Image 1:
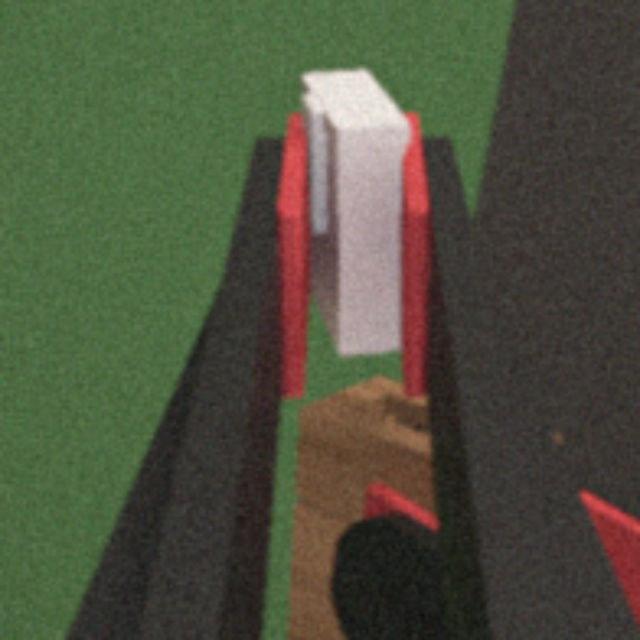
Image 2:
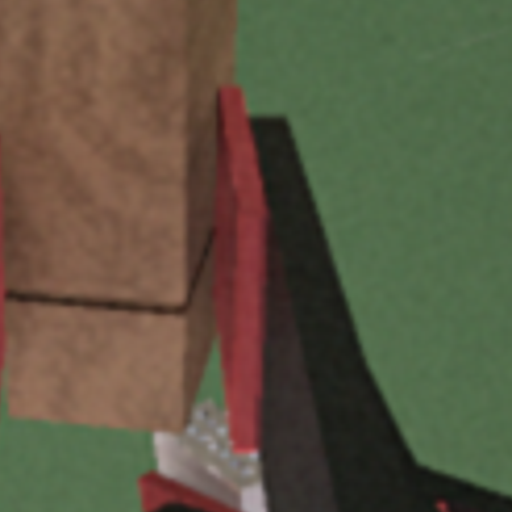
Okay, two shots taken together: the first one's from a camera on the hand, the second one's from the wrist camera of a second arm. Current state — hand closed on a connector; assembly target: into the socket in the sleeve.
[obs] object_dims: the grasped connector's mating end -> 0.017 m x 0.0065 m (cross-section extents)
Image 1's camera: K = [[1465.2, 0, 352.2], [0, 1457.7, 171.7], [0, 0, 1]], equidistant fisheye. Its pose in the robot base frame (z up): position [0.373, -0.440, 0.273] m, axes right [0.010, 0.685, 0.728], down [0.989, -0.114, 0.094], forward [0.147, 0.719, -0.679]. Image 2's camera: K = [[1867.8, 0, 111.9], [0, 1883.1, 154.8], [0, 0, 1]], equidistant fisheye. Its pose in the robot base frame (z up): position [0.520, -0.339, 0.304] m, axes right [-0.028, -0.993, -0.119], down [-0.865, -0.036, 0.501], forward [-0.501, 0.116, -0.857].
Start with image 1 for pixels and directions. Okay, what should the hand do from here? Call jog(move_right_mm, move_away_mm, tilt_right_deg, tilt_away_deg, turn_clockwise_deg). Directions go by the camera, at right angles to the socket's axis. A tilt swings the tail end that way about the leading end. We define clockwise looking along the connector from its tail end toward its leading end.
jog(9.1, 3.2, 3, 8, -39)
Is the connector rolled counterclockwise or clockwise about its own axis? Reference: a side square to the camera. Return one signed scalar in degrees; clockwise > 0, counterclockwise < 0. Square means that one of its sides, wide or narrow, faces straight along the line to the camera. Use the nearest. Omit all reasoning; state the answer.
-12
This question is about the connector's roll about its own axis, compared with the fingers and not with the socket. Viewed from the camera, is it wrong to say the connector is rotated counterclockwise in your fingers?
No
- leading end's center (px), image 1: (353, 318)
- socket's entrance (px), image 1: (429, 421)
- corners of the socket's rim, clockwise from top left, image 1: (349, 408), (385, 393), (511, 434), (477, 451)
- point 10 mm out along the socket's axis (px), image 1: (437, 336)
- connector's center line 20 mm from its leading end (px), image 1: (352, 141)
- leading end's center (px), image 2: (224, 442)
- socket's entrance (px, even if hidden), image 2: (126, 348)
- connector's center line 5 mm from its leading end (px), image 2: (231, 488)
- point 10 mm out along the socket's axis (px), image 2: (128, 445)
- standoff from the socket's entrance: 12.4 mm
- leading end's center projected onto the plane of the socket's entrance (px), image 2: (226, 324)
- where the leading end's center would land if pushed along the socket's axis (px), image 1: (345, 425)
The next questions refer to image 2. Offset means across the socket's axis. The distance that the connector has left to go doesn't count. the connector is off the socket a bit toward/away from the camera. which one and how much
away, 4.1 mm
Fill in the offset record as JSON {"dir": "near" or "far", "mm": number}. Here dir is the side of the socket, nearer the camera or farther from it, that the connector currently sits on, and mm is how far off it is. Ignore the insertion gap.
{"dir": "far", "mm": 4.1}
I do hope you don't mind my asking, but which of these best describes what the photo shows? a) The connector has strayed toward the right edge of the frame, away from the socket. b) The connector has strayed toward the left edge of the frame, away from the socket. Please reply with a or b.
a
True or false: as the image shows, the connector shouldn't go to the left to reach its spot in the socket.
False
